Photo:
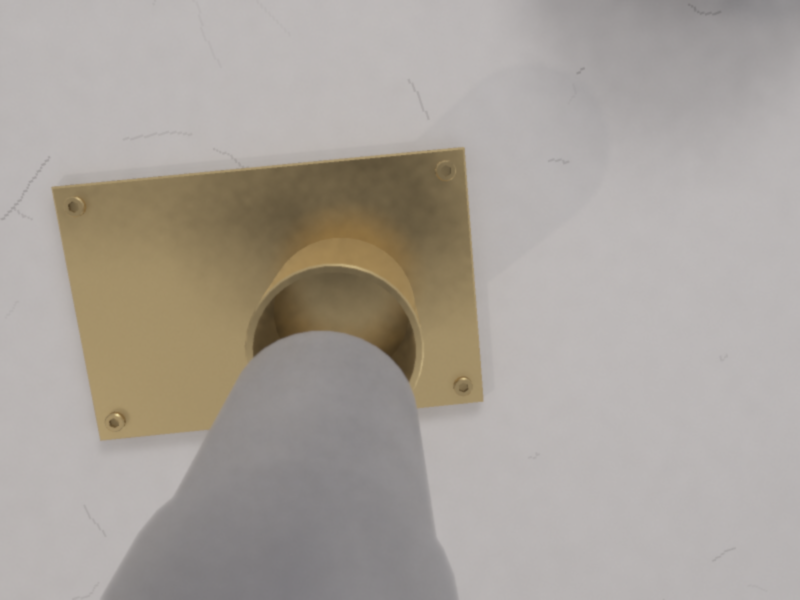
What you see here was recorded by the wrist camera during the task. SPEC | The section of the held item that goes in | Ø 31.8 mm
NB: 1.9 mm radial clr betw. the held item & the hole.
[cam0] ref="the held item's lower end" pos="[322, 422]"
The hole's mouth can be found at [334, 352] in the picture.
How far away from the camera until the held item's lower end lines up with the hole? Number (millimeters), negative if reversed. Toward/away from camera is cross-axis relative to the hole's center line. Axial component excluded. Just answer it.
0

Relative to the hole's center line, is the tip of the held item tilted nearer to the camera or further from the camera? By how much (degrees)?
0.0 degrees

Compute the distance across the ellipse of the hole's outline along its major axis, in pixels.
163

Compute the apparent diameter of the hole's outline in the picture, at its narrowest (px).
155

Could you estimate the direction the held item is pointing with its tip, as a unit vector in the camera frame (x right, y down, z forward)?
[-0.04, -0.22, 0.98]

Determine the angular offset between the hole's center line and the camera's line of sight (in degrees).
16.9

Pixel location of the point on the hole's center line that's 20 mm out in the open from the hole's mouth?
[329, 381]

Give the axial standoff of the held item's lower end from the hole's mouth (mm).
41

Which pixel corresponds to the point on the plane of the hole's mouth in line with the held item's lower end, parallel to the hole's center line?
[335, 351]

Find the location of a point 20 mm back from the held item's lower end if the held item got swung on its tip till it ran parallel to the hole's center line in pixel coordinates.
[313, 476]
